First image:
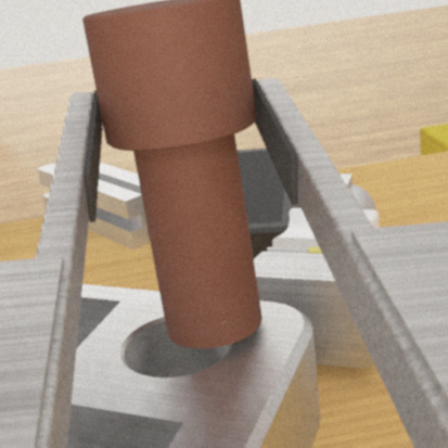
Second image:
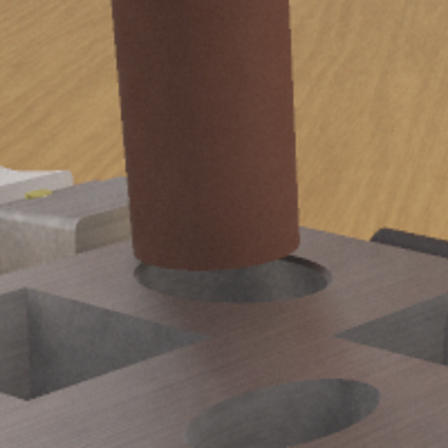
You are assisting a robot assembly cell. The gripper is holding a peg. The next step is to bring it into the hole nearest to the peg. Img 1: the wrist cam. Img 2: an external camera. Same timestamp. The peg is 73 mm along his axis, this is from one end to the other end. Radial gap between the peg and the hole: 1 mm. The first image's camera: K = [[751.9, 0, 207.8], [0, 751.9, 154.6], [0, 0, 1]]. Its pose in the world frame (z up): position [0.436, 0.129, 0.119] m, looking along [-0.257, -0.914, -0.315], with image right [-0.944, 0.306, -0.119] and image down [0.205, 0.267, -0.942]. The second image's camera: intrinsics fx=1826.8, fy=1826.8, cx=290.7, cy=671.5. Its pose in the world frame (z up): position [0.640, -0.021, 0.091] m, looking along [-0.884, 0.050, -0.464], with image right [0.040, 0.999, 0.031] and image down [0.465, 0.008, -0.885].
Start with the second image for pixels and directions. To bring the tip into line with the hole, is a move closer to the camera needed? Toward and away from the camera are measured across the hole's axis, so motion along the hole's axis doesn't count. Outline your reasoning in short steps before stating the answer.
The second image: tip at (216, 246), hole at (233, 274)
The first image: tip at (214, 323), hole at (176, 343)
Let g be the gap along the axis, d the offset away from the second image's camera, and s the offset to the right in the second image
s ≈ -2.2 mm
In the second image it looks 3.6 mm out along the axis: 0.96 g + 0.27 d = 3.6
In the first image it looks 9.3 mm across the axis (right is positive): 0.98 d + 0.18 s = 9.3
Solving: g = 1.0 mm, d = 9.9 mm
So: yes

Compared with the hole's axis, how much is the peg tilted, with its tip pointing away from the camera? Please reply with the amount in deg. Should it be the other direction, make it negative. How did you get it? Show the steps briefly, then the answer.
Tip at (216, 246)
30 mm back along its center line: (200, 10)
If it were straight, that would be at (219, 9)
The difference has a component of 0.5 px closer to the camera
At about 1.15 px/mm, that's 0.5 / 1.15 = 0.4 mm
Its tail end leans asin(0.4 / 30) = 1° that way, so its tip points farther from the camera
So: +1

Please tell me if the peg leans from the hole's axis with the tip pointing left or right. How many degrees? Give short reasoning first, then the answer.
Tip at (216, 246)
30 mm back along its center line: (200, 10)
If it were straight, that would be at (219, 9)
The difference has a component of 18.3 px left
At about 7.96 px/mm, that's 18.3 / 7.96 = 2.3 mm
Its tail end leans asin(2.3 / 30) = 4° that way, so its tip points right
So: right, 4°

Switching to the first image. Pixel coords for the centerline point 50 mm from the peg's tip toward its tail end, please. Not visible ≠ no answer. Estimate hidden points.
(179, 113)

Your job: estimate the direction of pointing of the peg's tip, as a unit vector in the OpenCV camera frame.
[0.15, 0.96, 0.25]

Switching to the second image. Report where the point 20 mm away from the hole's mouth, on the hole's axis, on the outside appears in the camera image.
(235, 115)

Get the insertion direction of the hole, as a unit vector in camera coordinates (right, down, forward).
[-0.03, 0.89, 0.46]

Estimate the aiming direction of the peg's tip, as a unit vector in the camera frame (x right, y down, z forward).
[0.05, 0.88, 0.48]

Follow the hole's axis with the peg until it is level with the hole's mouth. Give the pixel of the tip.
(216, 254)

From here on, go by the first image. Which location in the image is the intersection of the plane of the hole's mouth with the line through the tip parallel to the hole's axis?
(215, 327)
